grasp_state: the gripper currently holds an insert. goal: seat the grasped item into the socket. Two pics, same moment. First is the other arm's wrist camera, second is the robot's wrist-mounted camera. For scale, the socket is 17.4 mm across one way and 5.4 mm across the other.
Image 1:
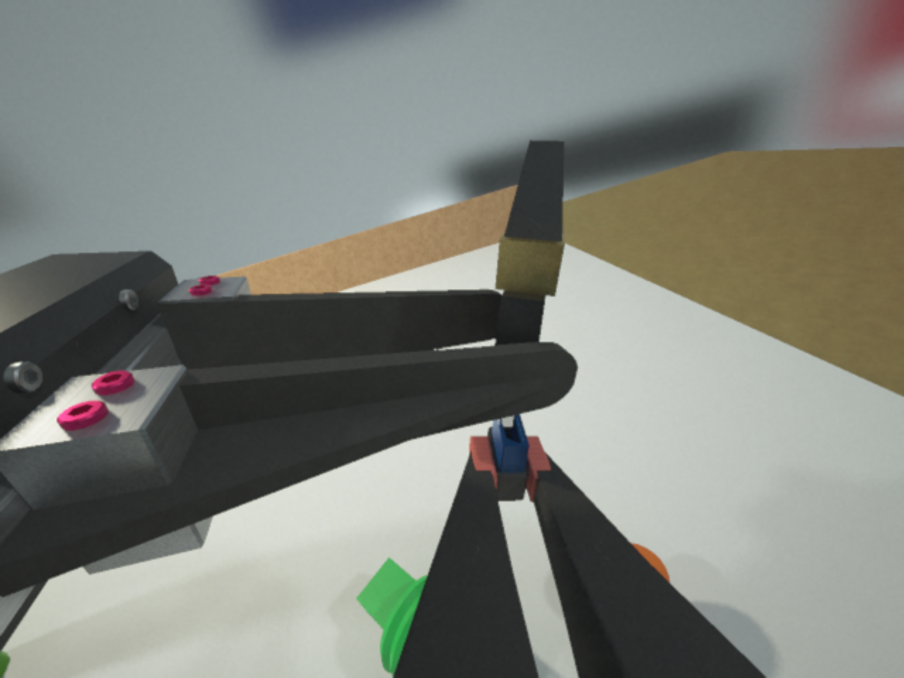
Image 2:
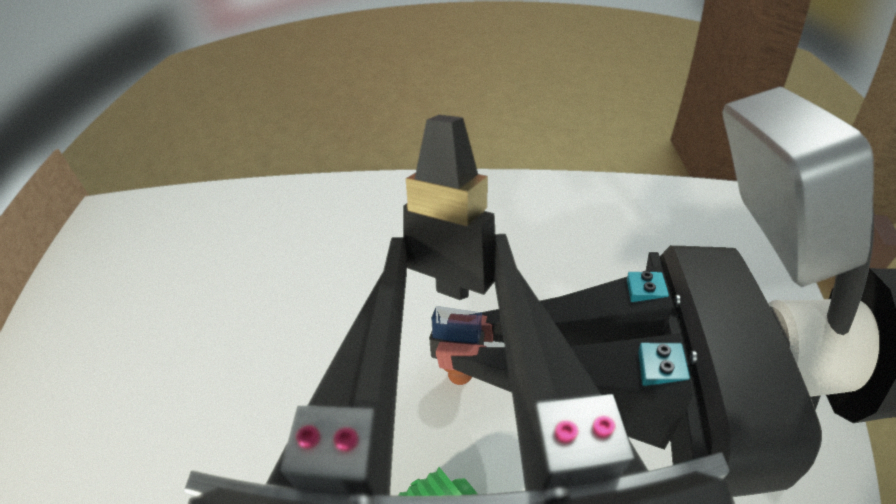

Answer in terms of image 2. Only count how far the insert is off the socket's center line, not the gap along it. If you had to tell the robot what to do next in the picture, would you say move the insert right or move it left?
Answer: I'd say move it right.
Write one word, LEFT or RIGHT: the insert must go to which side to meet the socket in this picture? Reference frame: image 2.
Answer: RIGHT
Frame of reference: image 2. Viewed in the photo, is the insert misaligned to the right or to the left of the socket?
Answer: Left
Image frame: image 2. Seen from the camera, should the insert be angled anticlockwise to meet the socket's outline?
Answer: Yes
